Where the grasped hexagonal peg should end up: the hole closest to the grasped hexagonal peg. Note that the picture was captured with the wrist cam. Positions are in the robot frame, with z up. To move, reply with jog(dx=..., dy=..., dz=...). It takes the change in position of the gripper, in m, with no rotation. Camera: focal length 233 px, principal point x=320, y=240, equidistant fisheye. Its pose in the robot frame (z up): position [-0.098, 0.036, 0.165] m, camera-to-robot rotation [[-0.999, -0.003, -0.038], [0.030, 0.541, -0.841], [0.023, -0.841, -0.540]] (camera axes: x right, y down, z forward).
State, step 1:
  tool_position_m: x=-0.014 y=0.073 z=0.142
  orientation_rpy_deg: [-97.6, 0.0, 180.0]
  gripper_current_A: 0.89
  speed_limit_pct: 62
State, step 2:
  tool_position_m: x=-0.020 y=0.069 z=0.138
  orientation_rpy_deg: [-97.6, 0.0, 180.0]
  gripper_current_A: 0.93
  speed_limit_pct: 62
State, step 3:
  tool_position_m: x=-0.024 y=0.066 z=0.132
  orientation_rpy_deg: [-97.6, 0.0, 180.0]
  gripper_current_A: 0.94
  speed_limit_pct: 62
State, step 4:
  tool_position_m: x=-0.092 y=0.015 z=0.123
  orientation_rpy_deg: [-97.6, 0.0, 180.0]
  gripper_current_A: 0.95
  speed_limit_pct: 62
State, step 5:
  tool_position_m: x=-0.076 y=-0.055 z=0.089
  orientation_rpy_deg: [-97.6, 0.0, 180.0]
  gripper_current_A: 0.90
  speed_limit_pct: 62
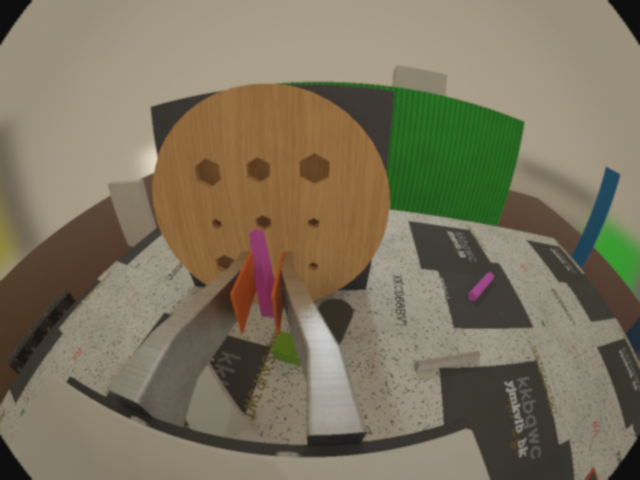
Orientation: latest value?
[-97.6, 0.0, 180.0]
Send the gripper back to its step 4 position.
jog(dx=-0.016, dy=0.070, dz=0.034)
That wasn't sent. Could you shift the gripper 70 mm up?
jog(dx=0.000, dy=0.000, dz=0.070)
